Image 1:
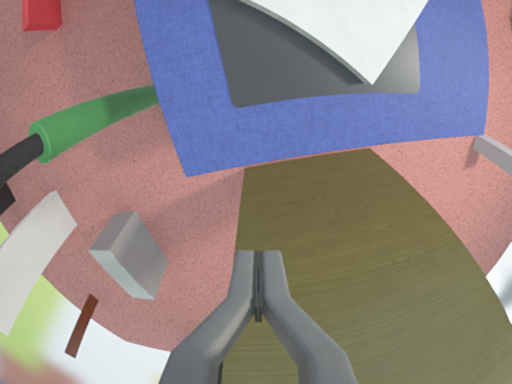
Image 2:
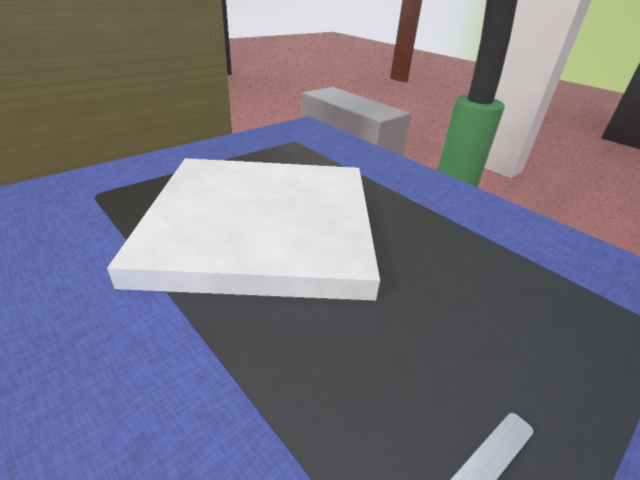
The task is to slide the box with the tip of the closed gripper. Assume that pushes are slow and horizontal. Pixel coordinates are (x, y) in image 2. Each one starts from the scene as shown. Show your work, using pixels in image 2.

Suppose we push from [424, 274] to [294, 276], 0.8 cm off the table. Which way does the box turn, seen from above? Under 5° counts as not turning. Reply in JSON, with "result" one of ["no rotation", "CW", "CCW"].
Center of mass: [262, 215]
Looking along the push, its line passes 8.6 cm left of the center of mass.
Pushing on the left turns it clockwise.
Answer: {"result": "CW"}

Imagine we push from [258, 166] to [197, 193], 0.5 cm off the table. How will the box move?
Center of mass: [262, 215]
Looking along the push, its line passes 8.8 cm right of the center of mass.
Pushing on the right turns it counterclockwise.
Answer: It slides, and turns counterclockwise by about 25° (seen from above).

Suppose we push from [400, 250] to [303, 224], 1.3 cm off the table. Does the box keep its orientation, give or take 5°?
Center of mass: [262, 215]
Looking along the push, its line passes 0.1 cm right of the center of mass.
That leaves almost no lever to turn it.
Answer: Yes.

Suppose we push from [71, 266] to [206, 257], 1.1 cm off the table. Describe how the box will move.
Center of mass: [262, 215]
Looking along the push, its line passes 6.0 cm right of the center of mass.
Pushing on the right turns it counterclockwise.
Answer: It slides, and turns counterclockwise by about 20° (seen from above).

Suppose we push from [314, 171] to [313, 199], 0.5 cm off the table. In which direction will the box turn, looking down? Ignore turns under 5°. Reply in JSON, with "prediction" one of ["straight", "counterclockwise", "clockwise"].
Center of mass: [262, 215]
Looking along the push, its line passes 4.9 cm left of the center of mass.
Pushing on the left turns it clockwise.
Answer: {"prediction": "clockwise"}

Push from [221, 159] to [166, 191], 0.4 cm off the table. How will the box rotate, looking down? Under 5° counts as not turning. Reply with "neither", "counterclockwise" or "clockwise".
Center of mass: [262, 215]
Looking along the push, its line passes 11.8 cm right of the center of mass.
Pushing on the right turns it counterclockwise.
Answer: counterclockwise

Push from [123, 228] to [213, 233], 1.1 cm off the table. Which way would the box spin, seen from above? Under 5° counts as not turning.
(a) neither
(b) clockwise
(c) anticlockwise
Center of mass: [262, 215]
Looking along the push, its line passes 3.4 cm right of the center of mass.
Pushing on the right turns it counterclockwise.
Answer: c

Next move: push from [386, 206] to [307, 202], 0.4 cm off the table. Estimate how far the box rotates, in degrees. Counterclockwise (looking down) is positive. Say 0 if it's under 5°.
Center of mass: [262, 215]
Looking along the push, its line passes 4.0 cm right of the center of mass.
Pushing on the right turns it counterclockwise.
Answer: 14
